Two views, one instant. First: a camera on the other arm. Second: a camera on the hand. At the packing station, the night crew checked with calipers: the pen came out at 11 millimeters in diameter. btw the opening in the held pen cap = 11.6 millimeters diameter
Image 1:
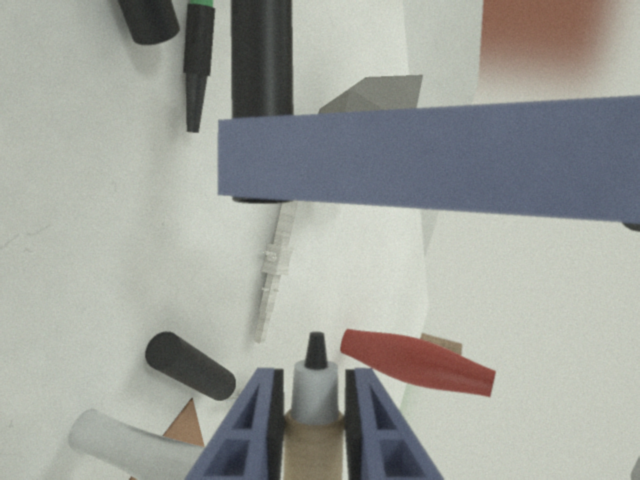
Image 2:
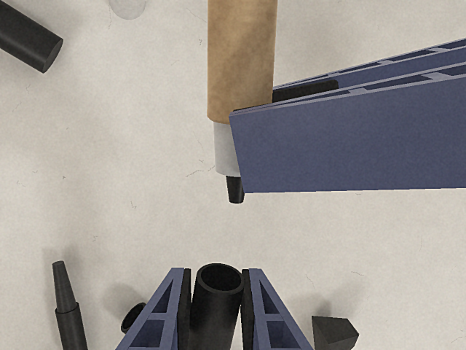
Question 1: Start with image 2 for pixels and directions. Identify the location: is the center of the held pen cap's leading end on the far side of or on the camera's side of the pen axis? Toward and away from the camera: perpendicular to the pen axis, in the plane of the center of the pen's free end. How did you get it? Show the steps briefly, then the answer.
Image 2: leading end at (221, 277), pen at (236, 200)
Image 1: leading end at (263, 200), pen at (317, 333)
Let g be the gap along the axis, d the offset away from image 2's camera, and s the offset to the right in image 2
s ≈ -3.3 mm
In image 2 it looks 21.8 mm out along the axis: 0.92 g - 0.38 d - 0.01 s = 21.8
In image 1 it looks -12.9 mm across the axis (right is positive): -1.0 d - 0.08 s = -12.9
Solving: g = 29.1 mm, d = 13.2 mm
Final answer: far side
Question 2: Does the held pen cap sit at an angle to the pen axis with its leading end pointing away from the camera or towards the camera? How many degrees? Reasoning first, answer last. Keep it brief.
Leading end at (221, 277)
20 mm back along its center line: (210, 331)
If it were straight, that would be at (219, 334)
The difference has a component of 2.6 px away from the camera
At about 2.33 px/mm, that's 2.6 / 2.33 = 1.1 mm
Its tail end leans asin(1.1 / 20) = 3° that way, so its leading end points towards the camera
Final answer: towards, 3°
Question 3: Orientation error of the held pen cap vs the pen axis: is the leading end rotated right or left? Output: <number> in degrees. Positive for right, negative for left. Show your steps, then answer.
Leading end at (221, 277)
20 mm back along its center line: (210, 331)
If it were straight, that would be at (219, 334)
The difference has a component of 9.8 px left
At about 3.31 px/mm, that's 9.8 / 3.31 = 3.0 mm
Its tail end leans asin(3.0 / 20) = 9° that way, so its leading end points right
Final answer: +9
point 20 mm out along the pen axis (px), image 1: (319, 244)
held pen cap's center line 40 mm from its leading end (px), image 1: (261, 26)
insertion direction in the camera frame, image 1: [-0.03, 0.99, 0.11]
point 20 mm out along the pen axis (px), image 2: (233, 276)
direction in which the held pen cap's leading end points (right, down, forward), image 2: [0.17, -0.91, -0.37]
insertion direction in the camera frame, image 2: [0.02, -0.95, -0.32]
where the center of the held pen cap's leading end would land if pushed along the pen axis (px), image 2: (223, 181)
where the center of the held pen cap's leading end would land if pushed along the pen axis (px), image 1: (261, 326)
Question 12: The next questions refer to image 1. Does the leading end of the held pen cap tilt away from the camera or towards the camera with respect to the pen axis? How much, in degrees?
towards, 9°
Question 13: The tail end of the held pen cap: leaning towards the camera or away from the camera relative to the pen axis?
away
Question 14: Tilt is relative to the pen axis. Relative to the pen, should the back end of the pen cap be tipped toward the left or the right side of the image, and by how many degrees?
Toward the right side, 2 degrees
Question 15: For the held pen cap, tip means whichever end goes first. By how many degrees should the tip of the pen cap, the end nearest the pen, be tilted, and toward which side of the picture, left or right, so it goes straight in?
2° to the left
